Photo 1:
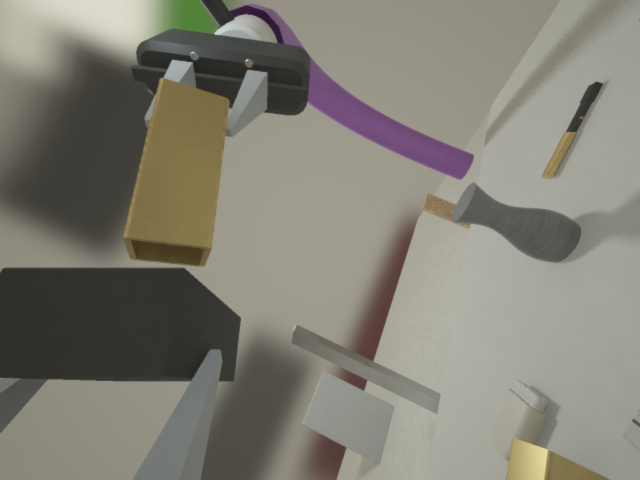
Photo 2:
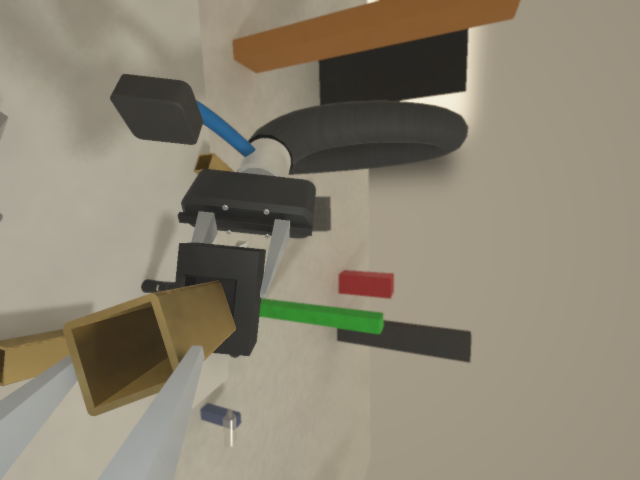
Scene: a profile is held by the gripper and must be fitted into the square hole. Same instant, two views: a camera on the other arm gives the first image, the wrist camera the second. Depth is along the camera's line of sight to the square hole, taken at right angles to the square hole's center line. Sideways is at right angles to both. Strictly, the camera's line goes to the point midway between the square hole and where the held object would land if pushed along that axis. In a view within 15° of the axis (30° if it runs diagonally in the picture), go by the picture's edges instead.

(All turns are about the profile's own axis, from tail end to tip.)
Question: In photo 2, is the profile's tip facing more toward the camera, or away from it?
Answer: away
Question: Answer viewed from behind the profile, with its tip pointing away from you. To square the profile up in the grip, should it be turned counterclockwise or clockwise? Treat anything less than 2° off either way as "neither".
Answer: clockwise
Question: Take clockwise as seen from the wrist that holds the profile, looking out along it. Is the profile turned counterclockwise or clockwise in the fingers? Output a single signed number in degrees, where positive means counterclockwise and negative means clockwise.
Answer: 18.9
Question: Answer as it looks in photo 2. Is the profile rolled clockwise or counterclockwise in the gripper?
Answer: counterclockwise
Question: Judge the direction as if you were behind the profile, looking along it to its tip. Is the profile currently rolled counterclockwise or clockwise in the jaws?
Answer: counterclockwise
